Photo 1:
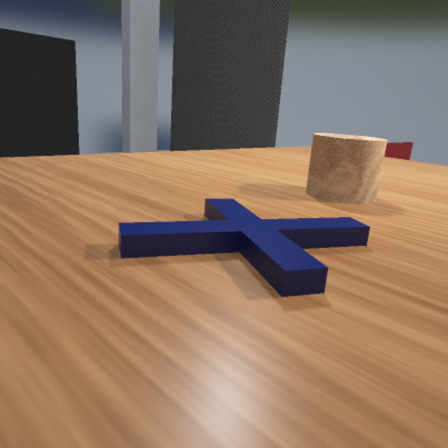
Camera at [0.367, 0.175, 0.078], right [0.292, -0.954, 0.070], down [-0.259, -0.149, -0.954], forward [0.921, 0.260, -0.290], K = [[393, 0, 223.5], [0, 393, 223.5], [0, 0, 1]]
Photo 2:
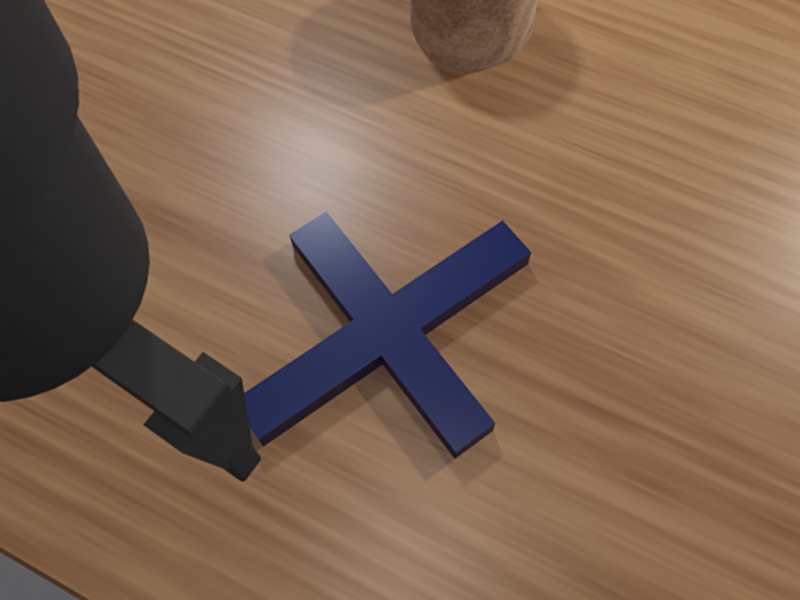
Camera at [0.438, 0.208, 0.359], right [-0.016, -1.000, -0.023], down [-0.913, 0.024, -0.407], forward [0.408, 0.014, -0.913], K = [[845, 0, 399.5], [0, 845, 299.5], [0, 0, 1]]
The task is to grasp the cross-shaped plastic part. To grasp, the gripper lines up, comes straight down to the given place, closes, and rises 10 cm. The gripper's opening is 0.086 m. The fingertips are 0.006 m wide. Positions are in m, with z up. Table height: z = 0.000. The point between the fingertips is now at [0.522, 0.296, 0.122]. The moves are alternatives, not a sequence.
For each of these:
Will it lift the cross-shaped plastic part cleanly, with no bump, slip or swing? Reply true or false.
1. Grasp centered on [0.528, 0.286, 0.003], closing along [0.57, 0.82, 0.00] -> false
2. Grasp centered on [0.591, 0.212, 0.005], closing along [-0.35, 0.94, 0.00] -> false
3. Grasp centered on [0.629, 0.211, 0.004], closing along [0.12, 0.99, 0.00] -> false
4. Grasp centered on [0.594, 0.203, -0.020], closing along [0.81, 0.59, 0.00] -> false
